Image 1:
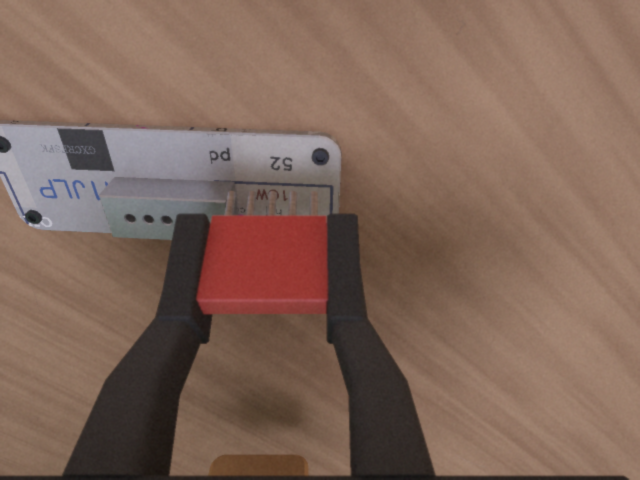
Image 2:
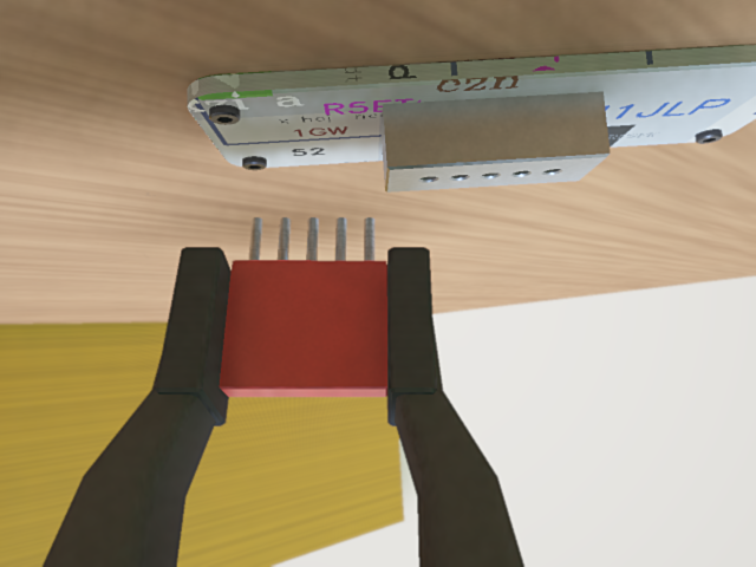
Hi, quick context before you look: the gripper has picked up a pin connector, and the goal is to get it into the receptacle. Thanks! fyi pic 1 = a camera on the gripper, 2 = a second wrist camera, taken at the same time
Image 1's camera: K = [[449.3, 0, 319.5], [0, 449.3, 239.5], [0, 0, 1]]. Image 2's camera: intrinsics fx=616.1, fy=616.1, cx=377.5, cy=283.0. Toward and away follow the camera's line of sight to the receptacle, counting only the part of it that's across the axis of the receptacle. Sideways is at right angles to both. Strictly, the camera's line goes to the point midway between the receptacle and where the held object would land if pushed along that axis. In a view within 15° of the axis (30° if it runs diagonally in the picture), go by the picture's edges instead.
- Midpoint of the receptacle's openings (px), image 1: (166, 220)
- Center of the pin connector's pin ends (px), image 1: (273, 193)
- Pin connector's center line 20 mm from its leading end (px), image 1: (267, 260)
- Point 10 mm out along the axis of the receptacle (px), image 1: (153, 242)
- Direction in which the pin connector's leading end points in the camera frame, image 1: [0.00, -0.80, 0.59]
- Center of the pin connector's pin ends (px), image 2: (313, 220)
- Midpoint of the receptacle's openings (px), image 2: (490, 175)
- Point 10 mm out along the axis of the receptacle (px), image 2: (495, 235)
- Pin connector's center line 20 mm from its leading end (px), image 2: (308, 324)
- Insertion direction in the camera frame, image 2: [-0.06, -0.99, 0.11]
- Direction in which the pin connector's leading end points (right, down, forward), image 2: [0.00, -0.92, 0.39]
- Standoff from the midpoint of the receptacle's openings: 0.0029 m
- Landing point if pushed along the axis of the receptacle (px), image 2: (312, 204)
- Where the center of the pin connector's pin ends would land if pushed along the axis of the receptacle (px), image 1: (274, 187)

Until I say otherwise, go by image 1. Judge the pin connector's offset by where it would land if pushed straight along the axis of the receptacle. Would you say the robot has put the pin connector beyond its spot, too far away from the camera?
No

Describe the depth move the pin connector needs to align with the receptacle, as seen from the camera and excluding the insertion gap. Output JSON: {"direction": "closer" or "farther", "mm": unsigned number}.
{"direction": "farther", "mm": 24.1}

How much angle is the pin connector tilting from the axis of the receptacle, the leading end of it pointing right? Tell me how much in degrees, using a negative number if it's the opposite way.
-10.8

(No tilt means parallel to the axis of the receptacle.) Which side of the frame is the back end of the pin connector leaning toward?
Right

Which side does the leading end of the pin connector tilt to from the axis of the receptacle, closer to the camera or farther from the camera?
Closer

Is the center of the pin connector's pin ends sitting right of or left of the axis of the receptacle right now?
Right
